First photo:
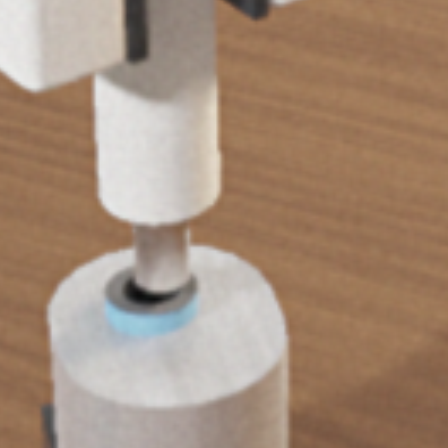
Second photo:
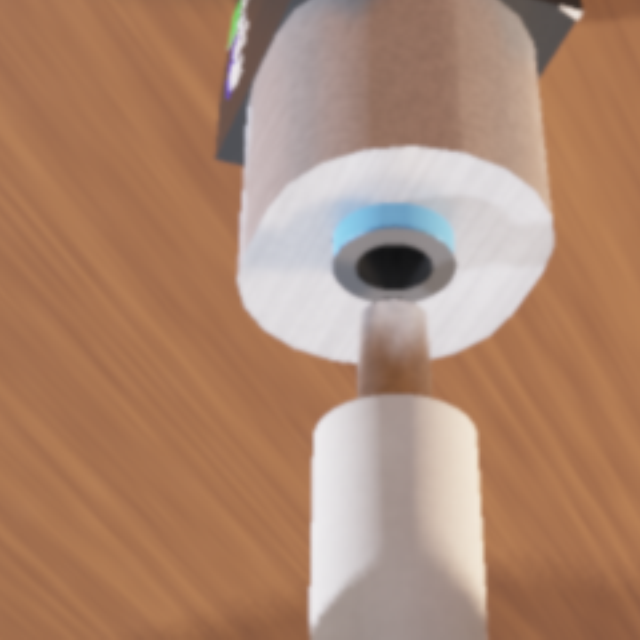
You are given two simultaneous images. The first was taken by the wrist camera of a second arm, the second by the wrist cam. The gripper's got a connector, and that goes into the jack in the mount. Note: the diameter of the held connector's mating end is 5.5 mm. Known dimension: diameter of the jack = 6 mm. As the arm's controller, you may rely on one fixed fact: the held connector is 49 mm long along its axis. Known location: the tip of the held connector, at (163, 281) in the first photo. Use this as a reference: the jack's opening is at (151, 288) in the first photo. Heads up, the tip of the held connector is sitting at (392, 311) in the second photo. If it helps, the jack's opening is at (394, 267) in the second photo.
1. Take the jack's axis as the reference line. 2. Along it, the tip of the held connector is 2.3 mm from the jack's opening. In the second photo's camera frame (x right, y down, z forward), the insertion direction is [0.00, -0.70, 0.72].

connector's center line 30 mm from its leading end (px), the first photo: (153, 23)
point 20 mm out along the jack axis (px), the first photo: (145, 122)
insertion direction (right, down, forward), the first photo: [-0.08, 0.88, 0.47]
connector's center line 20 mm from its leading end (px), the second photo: (397, 556)
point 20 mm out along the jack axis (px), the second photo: (398, 506)
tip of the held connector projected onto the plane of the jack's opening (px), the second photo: (392, 286)
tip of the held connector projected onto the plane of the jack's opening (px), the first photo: (163, 300)
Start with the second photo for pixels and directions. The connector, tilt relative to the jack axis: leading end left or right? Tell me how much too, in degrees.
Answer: 0.0°
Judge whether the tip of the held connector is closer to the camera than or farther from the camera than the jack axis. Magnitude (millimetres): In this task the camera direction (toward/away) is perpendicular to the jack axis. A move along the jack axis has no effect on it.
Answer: farther, 2 mm
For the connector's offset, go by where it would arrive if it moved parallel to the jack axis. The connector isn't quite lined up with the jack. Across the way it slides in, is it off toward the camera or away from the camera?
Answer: away
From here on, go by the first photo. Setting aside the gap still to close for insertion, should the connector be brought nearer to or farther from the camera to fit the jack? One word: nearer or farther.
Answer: farther
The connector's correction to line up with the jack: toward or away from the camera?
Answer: Away
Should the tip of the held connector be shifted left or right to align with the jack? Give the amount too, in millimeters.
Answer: left, 1 mm
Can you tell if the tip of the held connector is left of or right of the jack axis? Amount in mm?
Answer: right, 1 mm
